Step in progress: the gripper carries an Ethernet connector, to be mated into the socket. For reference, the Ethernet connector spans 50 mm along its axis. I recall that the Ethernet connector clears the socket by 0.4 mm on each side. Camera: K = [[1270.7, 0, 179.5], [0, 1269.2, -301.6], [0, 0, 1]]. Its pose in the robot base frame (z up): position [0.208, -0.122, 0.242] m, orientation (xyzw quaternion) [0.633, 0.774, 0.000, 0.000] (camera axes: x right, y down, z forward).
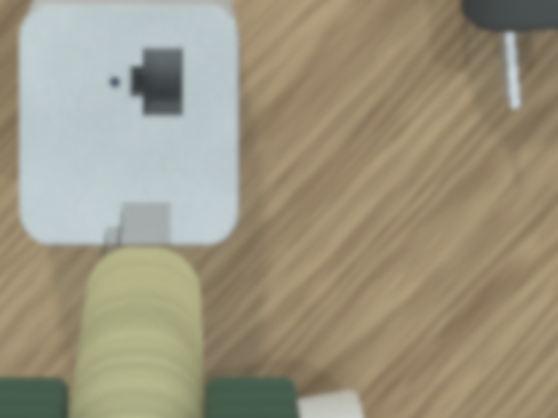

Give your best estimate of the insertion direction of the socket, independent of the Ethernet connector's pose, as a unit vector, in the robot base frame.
[0.00, 0.00, -1.00]
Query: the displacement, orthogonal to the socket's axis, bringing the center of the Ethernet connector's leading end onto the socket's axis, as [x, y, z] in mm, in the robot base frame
[-3.7, 0.6, 0.0]
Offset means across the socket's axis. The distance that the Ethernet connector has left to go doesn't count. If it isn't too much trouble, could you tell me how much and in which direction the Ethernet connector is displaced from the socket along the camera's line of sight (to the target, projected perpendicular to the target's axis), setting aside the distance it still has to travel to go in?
3.6 mm away from the camera
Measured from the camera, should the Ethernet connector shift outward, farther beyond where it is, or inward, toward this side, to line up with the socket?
Inward
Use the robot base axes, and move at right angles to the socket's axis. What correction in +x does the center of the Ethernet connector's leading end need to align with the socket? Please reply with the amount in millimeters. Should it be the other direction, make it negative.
-3.7
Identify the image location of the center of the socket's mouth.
[162, 81]
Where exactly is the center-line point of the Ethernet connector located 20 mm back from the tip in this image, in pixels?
[142, 322]
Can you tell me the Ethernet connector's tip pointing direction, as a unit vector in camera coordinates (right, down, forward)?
[0.00, -0.03, 1.00]
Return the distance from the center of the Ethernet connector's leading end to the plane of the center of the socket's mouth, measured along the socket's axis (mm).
60.9
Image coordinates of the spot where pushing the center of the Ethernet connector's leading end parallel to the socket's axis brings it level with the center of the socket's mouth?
[155, 101]
